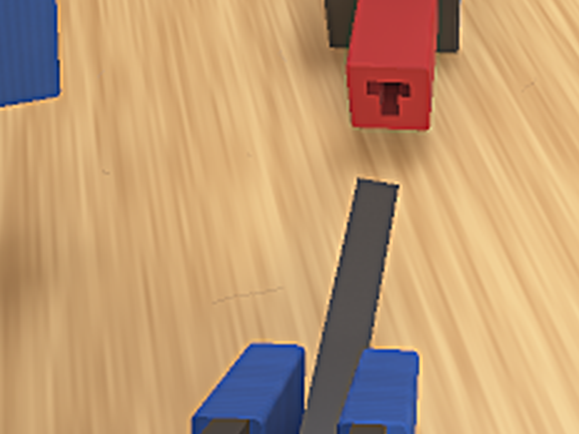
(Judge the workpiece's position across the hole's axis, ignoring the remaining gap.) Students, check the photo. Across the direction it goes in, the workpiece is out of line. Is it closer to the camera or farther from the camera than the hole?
Farther
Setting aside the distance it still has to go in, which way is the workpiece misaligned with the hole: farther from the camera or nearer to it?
Farther
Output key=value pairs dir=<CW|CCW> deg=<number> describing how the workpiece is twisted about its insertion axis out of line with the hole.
dir=CW deg=8.0
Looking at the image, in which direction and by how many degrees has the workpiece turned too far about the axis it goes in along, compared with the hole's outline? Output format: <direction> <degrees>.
clockwise 8.0
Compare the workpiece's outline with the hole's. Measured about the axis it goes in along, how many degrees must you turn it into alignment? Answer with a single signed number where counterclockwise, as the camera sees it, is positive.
+8.0 degrees
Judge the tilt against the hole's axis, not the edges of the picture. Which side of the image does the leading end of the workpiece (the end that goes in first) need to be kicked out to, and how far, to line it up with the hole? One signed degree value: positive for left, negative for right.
3.0°
